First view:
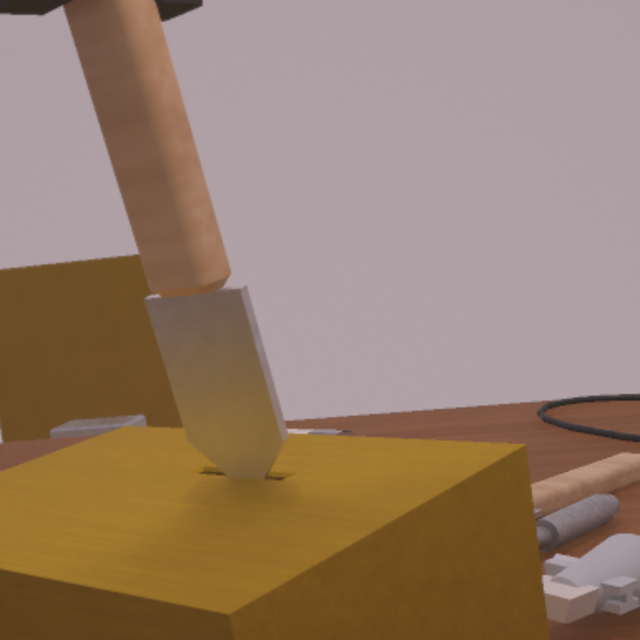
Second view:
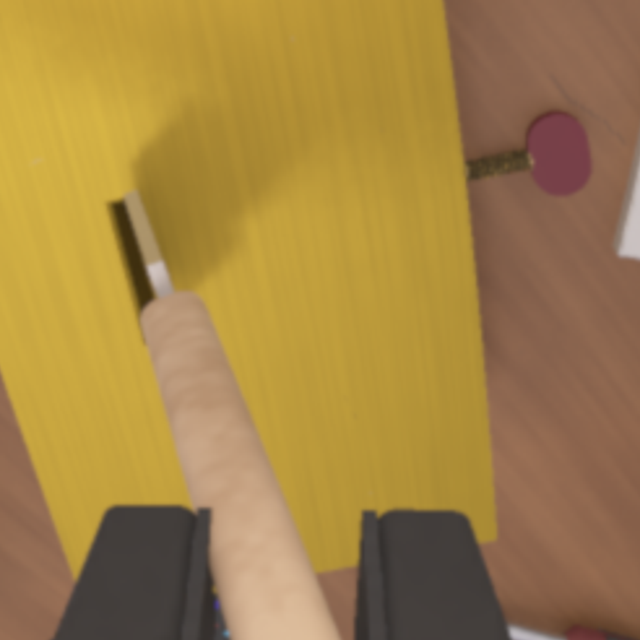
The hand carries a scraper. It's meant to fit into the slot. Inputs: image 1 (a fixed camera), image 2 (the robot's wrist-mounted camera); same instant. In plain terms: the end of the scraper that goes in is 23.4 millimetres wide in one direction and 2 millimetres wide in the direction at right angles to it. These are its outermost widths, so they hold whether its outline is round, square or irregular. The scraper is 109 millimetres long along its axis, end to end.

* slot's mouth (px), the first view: [240, 472]
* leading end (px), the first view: [248, 477]
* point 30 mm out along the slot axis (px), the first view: [212, 322]
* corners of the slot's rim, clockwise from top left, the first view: [193, 471], [203, 467], [291, 474], [281, 478]
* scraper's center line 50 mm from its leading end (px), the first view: [173, 223]
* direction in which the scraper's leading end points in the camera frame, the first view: [0.25, 0.91, 0.33]
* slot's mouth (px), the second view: [138, 273]
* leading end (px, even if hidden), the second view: [148, 243]
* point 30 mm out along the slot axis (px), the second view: [134, 360]
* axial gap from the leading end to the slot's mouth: 0.3 mm
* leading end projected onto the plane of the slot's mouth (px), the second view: [148, 242]
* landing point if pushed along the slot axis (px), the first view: [248, 478]
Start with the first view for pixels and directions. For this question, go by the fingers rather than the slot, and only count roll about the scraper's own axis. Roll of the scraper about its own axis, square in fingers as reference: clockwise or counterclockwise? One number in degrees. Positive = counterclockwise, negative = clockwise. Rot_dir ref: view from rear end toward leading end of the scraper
15.8
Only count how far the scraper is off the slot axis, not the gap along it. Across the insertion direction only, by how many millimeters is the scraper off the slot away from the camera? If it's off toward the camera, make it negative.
-5.4 mm
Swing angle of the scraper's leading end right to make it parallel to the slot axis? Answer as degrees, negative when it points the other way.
-5.6
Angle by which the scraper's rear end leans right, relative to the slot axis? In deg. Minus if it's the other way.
-5.6
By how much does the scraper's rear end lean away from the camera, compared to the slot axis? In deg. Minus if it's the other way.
-5.1
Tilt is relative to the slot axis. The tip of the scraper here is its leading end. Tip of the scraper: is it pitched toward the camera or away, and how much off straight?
Away, 5.1°
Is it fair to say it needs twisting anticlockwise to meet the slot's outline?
No
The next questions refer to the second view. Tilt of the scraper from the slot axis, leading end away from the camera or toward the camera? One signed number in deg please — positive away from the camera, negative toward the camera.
1.9
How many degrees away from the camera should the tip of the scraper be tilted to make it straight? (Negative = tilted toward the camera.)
-1.9°
